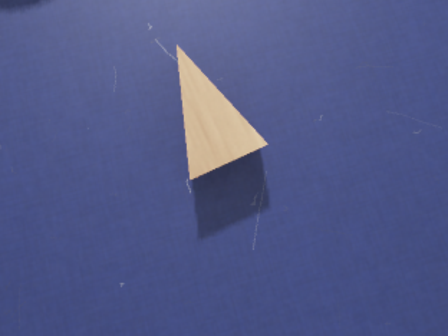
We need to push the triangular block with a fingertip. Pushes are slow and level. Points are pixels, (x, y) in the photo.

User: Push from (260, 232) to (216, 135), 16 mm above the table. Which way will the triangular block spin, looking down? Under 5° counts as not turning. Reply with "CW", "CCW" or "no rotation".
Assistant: no rotation
